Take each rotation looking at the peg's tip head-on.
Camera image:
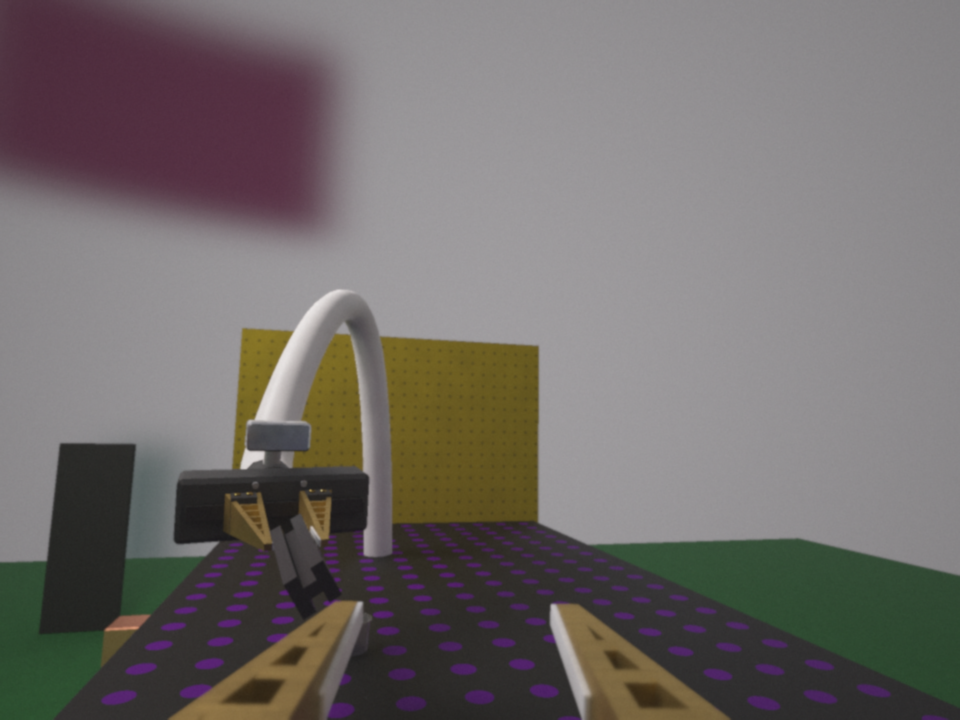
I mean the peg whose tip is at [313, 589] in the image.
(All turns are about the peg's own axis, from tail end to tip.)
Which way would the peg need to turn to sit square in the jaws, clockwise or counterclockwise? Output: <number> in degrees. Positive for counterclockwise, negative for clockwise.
-30
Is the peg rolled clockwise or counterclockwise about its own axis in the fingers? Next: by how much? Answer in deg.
Counterclockwise, 30°
